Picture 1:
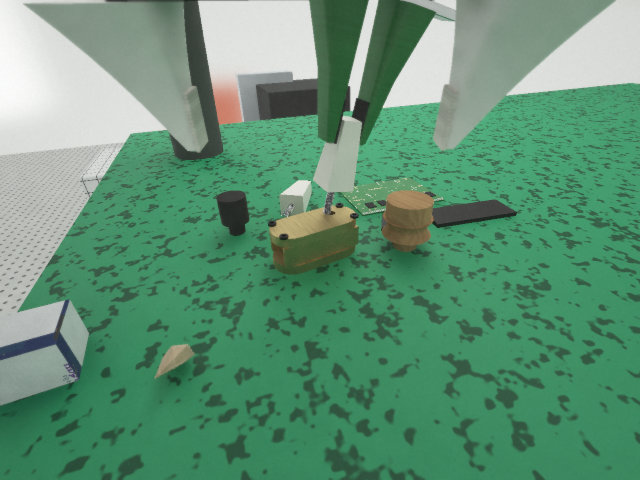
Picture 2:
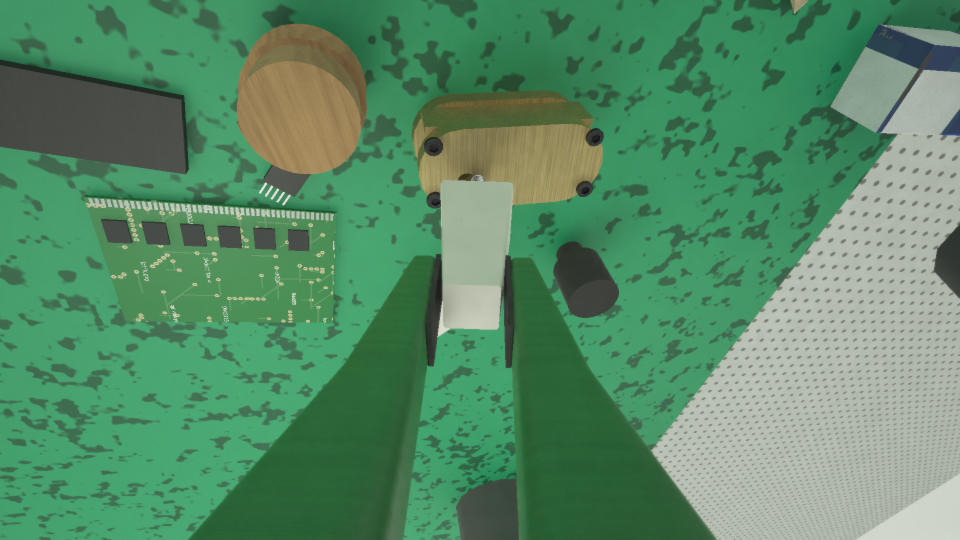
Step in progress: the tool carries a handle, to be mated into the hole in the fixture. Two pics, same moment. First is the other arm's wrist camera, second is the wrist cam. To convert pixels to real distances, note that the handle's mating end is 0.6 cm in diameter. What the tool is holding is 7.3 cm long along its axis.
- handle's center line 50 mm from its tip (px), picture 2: (474, 257)
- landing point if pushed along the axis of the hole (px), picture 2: (477, 180)
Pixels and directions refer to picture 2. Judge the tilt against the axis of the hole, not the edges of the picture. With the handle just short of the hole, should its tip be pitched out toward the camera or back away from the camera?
Out toward the camera
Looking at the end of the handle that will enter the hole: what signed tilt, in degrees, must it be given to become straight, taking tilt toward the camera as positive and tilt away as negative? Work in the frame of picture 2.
9°
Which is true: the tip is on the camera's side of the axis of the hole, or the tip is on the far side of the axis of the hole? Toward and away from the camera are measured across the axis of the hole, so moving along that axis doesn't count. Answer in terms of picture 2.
far side
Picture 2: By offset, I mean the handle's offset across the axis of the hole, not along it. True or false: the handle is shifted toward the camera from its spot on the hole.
False
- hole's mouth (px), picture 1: (331, 213)
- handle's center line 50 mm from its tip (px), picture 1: (340, 151)
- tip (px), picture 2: (478, 181)
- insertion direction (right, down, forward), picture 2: [-0.19, -0.65, 0.74]
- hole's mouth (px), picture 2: (466, 181)
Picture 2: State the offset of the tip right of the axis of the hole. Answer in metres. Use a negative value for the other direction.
0.0040
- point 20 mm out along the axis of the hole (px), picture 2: (476, 211)
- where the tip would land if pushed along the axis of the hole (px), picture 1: (326, 214)
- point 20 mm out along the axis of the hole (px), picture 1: (330, 189)
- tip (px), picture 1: (326, 213)
